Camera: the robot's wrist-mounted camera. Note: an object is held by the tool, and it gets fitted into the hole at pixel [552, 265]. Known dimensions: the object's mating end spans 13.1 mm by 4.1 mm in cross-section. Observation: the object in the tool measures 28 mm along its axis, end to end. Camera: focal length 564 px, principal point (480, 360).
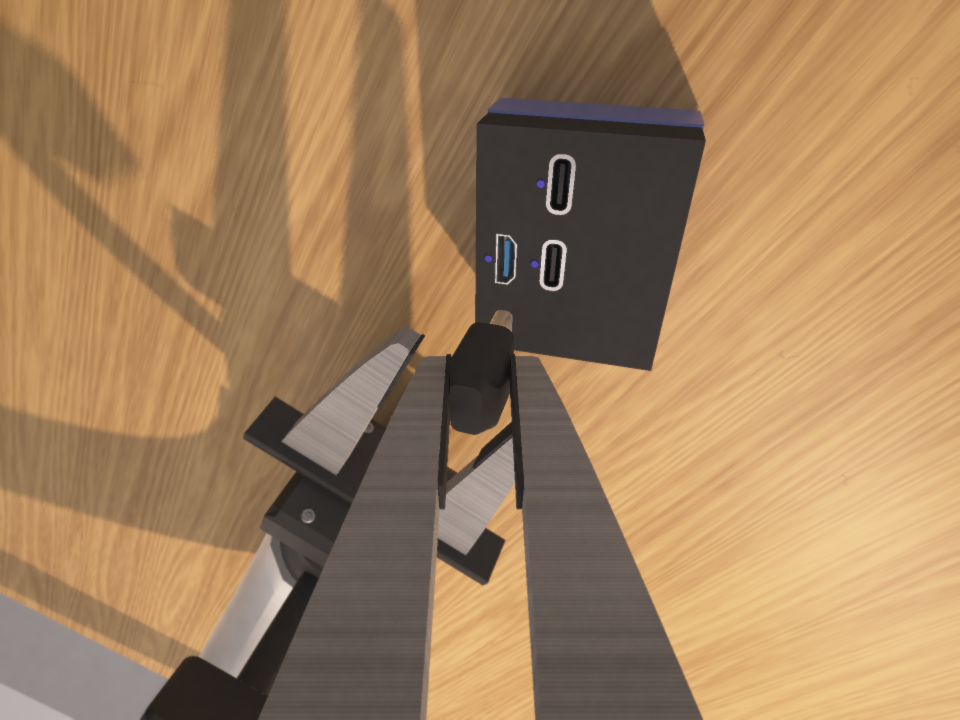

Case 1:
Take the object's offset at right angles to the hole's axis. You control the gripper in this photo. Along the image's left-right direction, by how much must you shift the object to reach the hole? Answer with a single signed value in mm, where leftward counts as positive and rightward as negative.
-6 mm
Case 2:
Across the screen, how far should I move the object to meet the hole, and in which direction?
6 mm to the right
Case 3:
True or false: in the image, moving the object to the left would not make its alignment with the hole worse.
False
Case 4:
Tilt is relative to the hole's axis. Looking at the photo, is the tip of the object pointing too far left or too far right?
It's pointing too far right.
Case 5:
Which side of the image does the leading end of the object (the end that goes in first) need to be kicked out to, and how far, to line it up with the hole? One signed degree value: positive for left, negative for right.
3°
